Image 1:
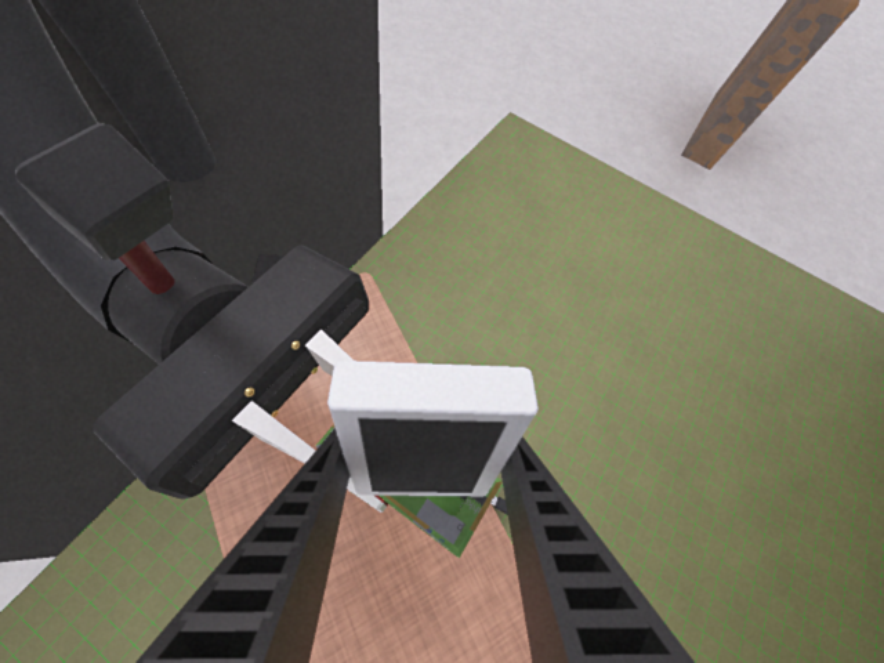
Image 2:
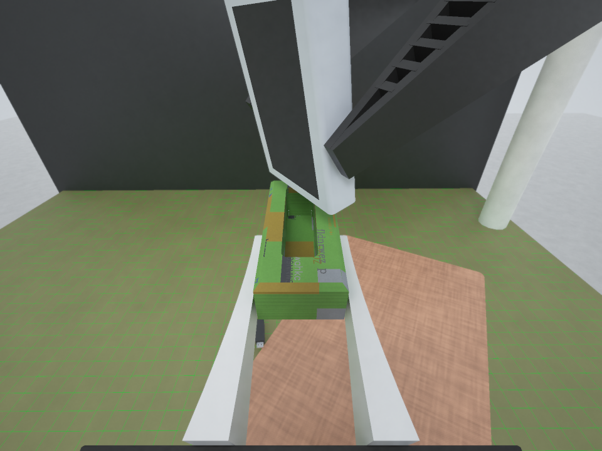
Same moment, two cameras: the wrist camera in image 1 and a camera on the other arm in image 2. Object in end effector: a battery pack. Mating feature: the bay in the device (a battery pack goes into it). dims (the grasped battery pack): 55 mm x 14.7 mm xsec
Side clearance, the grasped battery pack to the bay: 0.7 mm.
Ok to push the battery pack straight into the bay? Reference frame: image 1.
No. Swing the battery pack's tail end 3° left and 8° toward the bottom of the picture, pivoting on its leading end. Roll it 34° clockwise, as seen from its tail end. Shift the battery pack 5 mm left and 8 mm toward the top of the picture. Then slide it straight in.
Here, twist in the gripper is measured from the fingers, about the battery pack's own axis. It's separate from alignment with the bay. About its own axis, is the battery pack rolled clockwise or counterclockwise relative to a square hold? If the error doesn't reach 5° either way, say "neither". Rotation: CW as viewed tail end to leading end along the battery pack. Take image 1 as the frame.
neither
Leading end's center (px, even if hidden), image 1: (422, 477)
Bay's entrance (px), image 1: (413, 465)
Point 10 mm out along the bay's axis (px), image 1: (412, 460)
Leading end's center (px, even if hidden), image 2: (307, 184)
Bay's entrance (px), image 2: (299, 216)
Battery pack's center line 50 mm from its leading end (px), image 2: (289, 73)
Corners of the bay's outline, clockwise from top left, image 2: (286, 187), (313, 187), (318, 257), (280, 257)
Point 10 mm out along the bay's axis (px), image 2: (299, 200)
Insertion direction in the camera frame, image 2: [0.00, 0.77, 0.64]
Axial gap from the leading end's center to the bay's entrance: 14 mm
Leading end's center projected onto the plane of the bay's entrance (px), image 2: (307, 207)
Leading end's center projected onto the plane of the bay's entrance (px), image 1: (422, 482)
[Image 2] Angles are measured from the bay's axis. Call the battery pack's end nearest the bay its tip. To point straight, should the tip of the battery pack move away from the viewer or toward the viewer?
toward
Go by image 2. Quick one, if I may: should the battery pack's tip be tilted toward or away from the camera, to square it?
Toward
